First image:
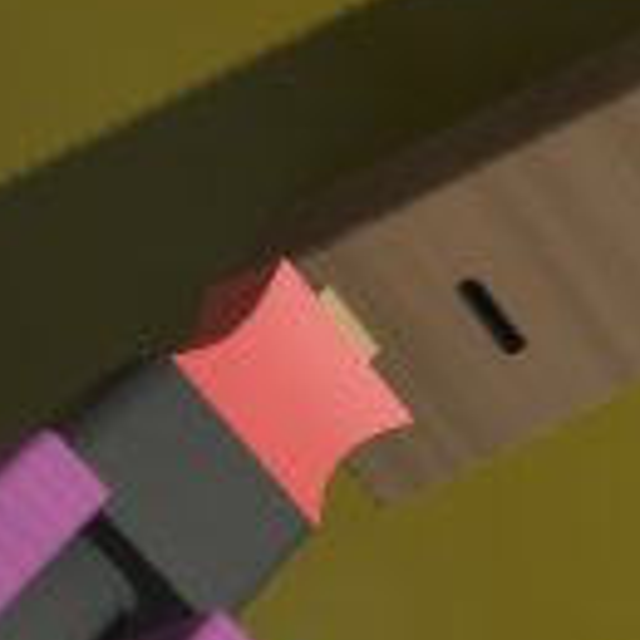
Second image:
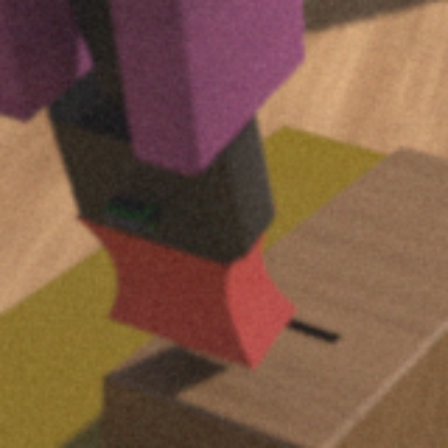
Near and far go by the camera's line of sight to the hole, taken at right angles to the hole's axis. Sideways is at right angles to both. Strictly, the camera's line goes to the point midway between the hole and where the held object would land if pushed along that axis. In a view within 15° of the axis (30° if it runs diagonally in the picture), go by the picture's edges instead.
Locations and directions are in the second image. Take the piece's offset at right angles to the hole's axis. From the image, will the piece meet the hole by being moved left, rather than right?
No
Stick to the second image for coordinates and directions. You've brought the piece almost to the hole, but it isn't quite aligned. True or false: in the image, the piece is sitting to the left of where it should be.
True
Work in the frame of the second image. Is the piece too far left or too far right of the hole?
left
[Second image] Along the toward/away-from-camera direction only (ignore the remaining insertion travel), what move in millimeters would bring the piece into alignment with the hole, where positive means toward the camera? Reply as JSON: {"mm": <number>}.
{"mm": -5.9}
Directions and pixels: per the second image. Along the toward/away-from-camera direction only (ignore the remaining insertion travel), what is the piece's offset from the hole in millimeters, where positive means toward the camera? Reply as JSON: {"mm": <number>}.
{"mm": 5.9}
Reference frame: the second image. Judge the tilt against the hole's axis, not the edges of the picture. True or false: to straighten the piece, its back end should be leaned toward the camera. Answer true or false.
false
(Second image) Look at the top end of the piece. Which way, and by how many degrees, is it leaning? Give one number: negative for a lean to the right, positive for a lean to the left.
+10.4°
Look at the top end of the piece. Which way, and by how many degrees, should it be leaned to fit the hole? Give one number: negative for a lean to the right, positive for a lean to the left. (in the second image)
-10.4°
